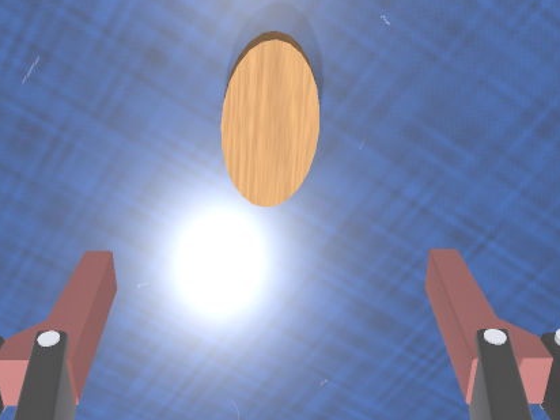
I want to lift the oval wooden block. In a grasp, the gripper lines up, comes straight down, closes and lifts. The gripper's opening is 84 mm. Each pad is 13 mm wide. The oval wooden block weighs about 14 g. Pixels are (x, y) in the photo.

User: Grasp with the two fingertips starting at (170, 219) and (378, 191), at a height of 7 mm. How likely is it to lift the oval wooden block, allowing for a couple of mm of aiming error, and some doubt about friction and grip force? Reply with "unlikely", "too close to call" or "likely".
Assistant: unlikely
